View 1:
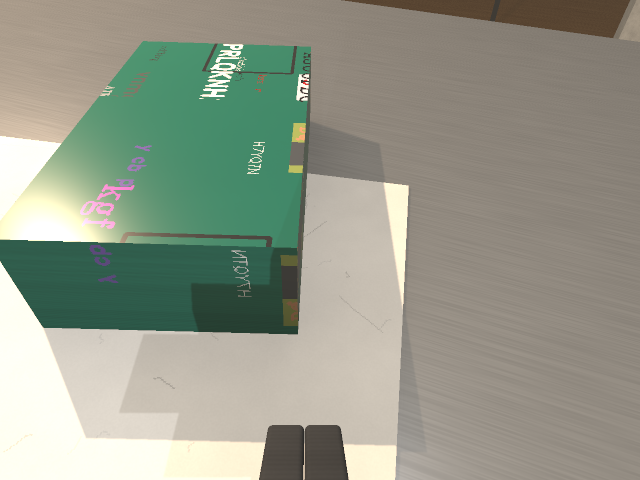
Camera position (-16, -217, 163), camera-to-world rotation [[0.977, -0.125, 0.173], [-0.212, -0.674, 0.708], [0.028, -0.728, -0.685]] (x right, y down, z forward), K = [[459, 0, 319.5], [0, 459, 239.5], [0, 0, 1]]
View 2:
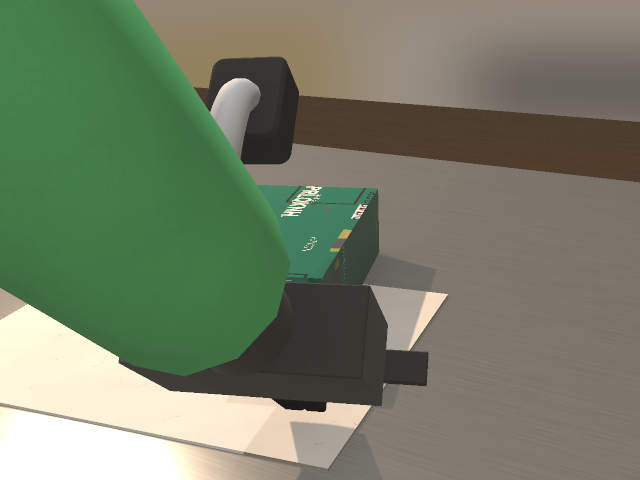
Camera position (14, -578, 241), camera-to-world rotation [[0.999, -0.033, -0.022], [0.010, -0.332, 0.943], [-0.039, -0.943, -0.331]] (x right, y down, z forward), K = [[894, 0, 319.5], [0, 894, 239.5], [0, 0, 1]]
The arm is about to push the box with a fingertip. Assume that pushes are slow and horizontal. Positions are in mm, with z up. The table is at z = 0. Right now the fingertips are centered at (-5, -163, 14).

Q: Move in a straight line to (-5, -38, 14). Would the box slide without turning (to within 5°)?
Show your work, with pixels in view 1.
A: The push goes from (304, 464) to (257, 211).
In view 1, it goes mostly up.
The center of mass is at (204, 158). Projected to the push's height, it's at (207, 175).
The push's line passes right of the center of mass.
Pushing up, right of the center of mass, turns it counterclockwise.
Answer: No
